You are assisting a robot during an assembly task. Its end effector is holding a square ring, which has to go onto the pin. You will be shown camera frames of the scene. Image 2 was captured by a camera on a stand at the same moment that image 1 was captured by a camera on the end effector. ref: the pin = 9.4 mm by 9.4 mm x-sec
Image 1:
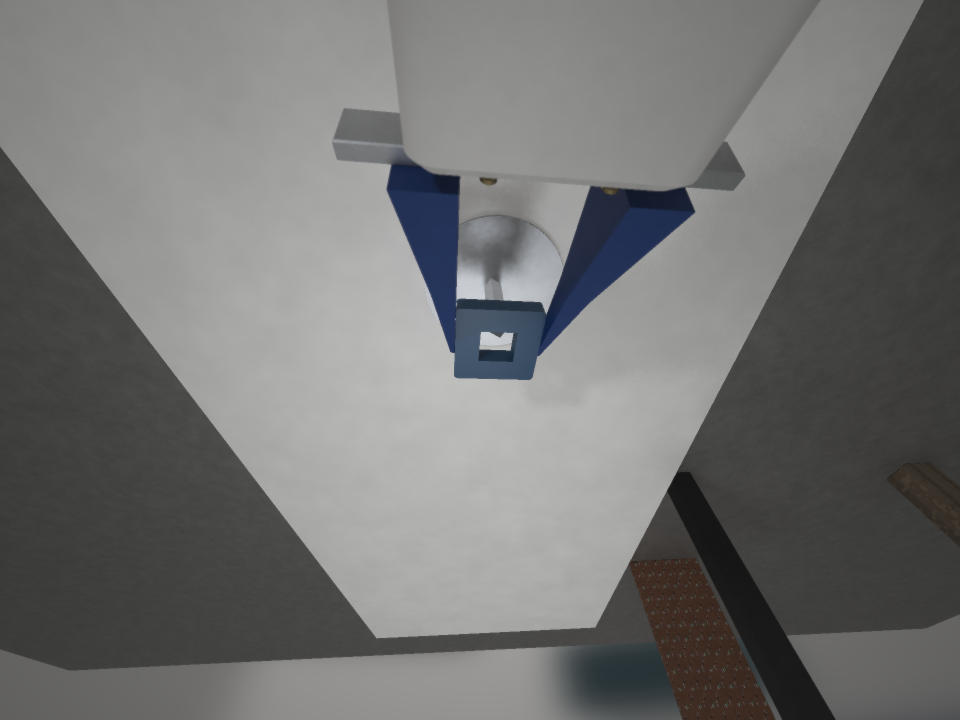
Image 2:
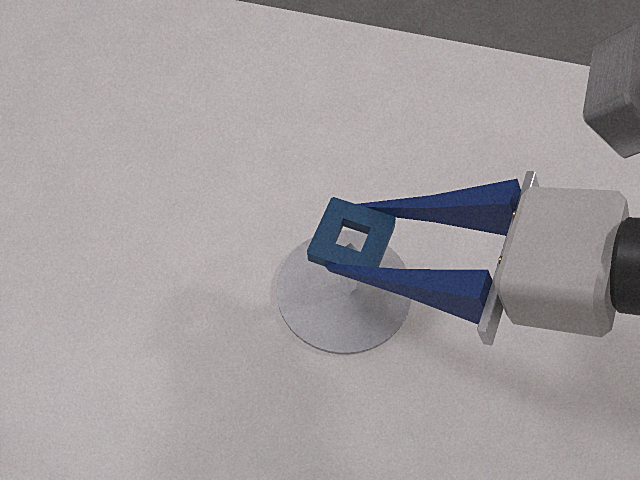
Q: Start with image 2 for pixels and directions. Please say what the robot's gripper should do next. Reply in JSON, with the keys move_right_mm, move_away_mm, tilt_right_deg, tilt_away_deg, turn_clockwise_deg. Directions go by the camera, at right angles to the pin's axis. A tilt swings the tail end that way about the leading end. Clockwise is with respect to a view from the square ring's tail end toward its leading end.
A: {"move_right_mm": -0.9, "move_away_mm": -2.0, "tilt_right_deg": 1, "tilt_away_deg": 1, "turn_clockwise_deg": 29}
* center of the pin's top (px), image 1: (498, 329)
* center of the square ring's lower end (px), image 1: (495, 336)
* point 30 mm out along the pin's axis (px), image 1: (502, 358)
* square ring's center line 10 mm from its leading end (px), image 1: (497, 345)
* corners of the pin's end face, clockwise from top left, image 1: (496, 320), (508, 327), (500, 337), (488, 331)
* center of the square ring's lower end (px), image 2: (351, 242)
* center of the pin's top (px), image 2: (349, 250)
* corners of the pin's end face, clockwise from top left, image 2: (340, 249), (350, 242), (358, 251), (349, 258)
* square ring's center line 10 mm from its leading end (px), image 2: (351, 236)
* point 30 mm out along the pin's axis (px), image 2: (351, 229)
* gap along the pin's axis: 8 mm
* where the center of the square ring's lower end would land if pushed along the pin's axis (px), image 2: (351, 248)
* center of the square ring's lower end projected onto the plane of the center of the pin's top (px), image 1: (494, 328)

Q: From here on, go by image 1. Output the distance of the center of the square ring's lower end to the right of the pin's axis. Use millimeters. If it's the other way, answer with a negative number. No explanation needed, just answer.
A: -2

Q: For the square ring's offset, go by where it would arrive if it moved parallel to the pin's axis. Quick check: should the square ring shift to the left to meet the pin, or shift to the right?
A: It should shift to the right.

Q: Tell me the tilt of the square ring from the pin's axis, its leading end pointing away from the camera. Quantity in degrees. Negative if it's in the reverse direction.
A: -1
